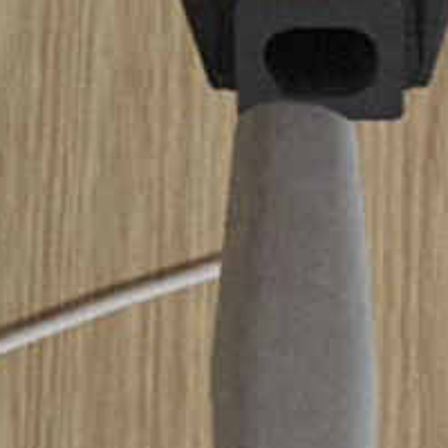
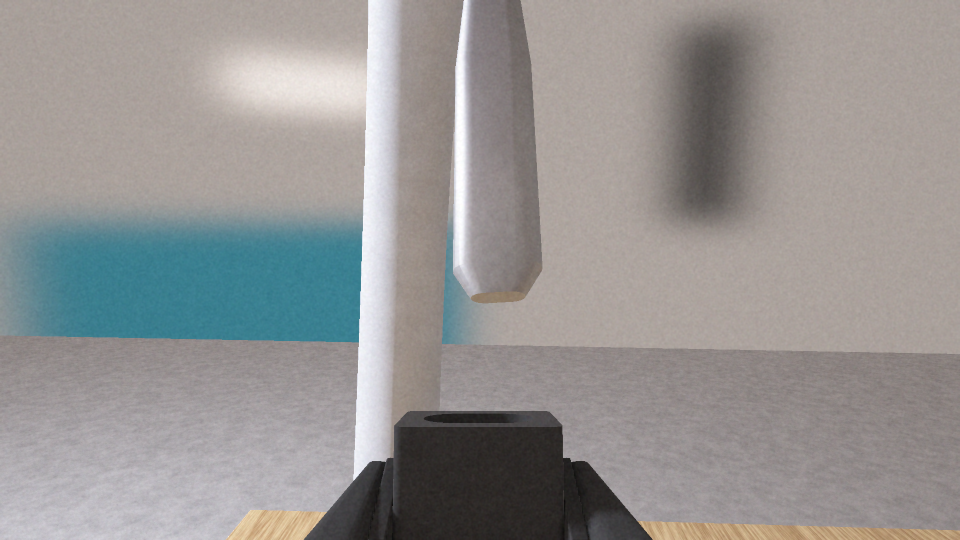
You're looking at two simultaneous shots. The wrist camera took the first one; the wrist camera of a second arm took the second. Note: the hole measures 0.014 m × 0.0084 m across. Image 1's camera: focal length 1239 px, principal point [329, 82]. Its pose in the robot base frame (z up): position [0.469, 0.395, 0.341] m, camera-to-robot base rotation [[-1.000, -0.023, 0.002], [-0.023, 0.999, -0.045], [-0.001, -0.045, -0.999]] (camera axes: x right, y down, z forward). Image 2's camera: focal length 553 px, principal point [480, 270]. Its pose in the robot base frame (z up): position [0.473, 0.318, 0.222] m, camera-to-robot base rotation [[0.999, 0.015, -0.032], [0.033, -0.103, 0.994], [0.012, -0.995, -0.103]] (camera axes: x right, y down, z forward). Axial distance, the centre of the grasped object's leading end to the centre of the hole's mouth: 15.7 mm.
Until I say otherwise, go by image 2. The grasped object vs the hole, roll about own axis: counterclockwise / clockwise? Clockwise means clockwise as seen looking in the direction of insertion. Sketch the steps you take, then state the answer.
Across its leading end, its midline runs from [471, 299] to [525, 295]
Matched to the hole, that would run from [470, 297] to [525, 297]
So it's rolled about 9° clockwise
Final answer: Clockwise

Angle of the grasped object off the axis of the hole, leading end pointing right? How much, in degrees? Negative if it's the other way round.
+1

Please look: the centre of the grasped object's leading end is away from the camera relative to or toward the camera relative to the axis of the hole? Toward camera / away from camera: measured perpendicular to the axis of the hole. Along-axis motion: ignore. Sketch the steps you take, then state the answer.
Leading end at [497, 297], hole at [478, 418]
Gap along the axis ≈ 15.7 mm
Pushed straight in, it lands at [498, 414]
Its miss has a component of 3.7 px away from the camera
Scale that way ≈ 1.07 px/mm
Offset = 3.7 / 1.07 = 3.5 mm
Final answer: Away

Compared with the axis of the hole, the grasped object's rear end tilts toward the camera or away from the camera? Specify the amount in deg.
16° away
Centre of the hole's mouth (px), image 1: [319, 62]
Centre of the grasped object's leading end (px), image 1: [295, 119]
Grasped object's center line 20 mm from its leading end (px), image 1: [294, 224]
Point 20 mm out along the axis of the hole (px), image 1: [320, 94]
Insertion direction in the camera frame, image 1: [-0.01, -0.18, 0.98]
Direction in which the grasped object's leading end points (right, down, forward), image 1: [-0.02, -0.45, 0.89]
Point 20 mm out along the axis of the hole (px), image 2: [478, 263]
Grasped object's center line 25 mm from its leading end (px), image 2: [494, 146]
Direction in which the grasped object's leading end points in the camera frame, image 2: [0.01, 0.92, -0.39]
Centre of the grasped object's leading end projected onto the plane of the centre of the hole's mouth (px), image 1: [297, 91]
